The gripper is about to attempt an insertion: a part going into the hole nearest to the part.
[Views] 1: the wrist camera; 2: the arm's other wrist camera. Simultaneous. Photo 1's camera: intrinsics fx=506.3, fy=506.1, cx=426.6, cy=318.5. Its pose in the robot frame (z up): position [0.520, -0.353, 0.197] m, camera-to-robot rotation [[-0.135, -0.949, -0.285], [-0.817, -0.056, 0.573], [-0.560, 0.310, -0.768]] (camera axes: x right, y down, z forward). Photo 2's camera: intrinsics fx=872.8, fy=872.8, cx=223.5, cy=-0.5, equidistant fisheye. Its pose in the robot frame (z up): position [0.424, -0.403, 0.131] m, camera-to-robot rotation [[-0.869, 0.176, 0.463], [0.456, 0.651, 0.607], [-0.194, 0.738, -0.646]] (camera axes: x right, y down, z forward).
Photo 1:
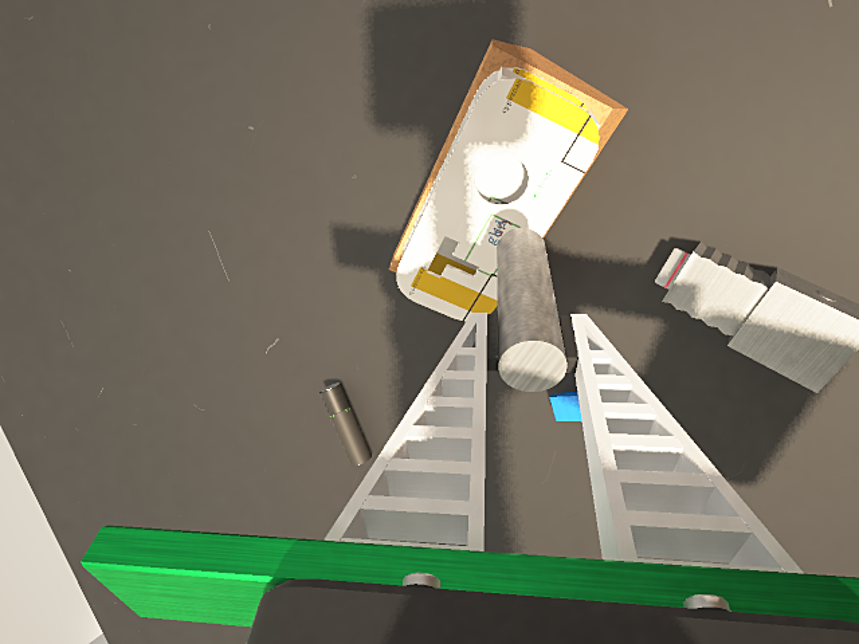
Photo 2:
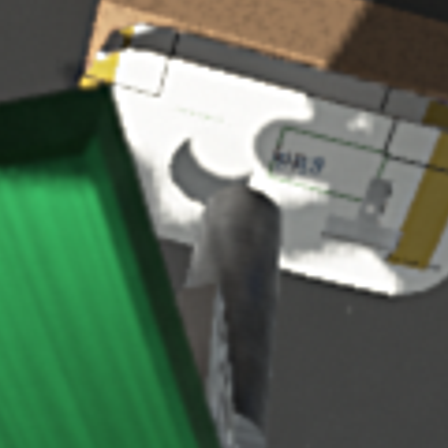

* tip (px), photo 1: (520, 249)
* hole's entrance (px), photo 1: (501, 181)
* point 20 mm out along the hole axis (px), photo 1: (502, 207)
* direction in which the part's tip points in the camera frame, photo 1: [0.10, -0.58, 0.81]
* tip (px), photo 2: (242, 219)
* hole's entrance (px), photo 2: (210, 172)
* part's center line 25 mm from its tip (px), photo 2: (228, 312)
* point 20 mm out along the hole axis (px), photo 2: (200, 226)
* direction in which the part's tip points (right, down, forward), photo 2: [0.09, -0.31, 0.94]
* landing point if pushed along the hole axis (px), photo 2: (250, 142)
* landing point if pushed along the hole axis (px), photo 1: (516, 208)
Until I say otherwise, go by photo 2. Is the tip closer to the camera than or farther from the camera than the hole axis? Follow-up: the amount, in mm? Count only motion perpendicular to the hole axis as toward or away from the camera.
closer, 7.9 mm
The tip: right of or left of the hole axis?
right
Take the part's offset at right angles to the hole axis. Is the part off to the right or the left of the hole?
It's off to the right.
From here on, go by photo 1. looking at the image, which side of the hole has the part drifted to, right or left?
right
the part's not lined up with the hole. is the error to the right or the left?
to the right
